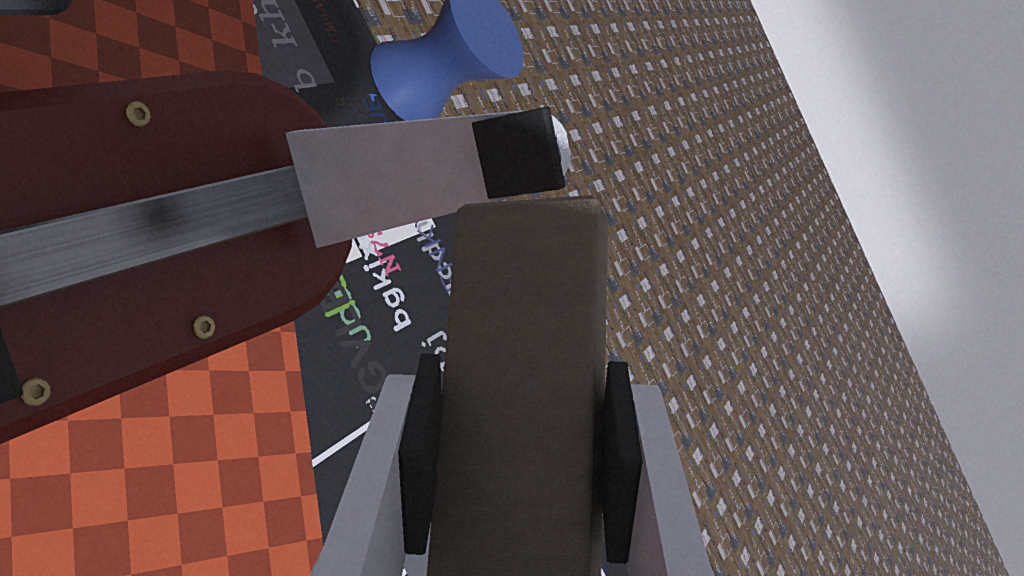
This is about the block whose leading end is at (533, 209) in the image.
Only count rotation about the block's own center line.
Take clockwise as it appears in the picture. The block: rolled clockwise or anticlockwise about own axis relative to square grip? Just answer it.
anticlockwise
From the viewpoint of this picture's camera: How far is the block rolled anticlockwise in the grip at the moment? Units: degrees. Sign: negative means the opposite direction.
16
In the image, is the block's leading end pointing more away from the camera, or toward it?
away
